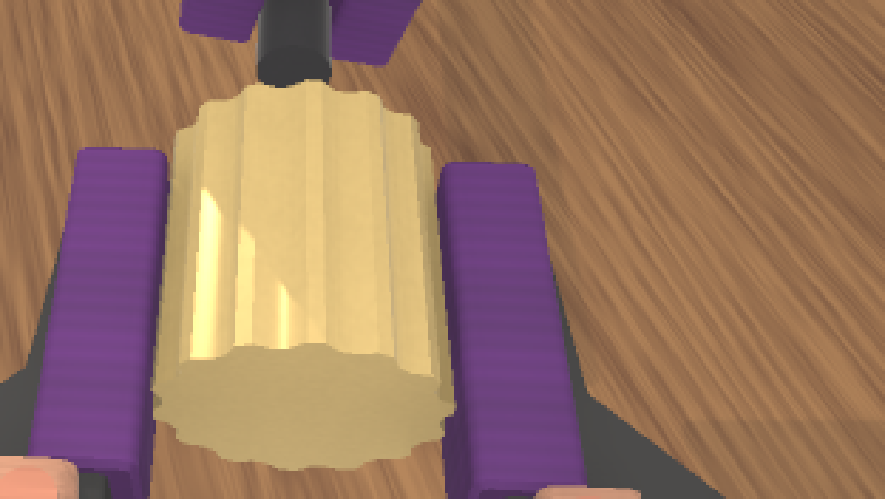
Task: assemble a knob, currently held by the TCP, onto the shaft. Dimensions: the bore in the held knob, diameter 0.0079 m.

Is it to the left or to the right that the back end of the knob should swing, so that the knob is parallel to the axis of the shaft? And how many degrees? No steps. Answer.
0°
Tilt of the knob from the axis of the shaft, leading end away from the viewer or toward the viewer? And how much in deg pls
Toward, 5°
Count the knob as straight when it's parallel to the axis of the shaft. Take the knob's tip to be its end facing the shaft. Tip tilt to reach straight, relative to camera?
5° away from the camera.
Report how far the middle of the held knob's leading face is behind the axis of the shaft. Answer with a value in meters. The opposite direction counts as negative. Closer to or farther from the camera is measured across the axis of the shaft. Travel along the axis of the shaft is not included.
0.0001
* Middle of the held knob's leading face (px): (300, 159)
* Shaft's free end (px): (293, 72)
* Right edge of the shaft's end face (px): (331, 72)
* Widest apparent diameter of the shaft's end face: 75 px
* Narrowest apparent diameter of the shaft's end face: 52 px
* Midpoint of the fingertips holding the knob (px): (300, 198)
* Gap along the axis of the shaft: 0.0111 m
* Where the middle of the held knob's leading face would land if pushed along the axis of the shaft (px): (300, 73)
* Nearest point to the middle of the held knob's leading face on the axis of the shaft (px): (293, 159)
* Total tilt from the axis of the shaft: 5°
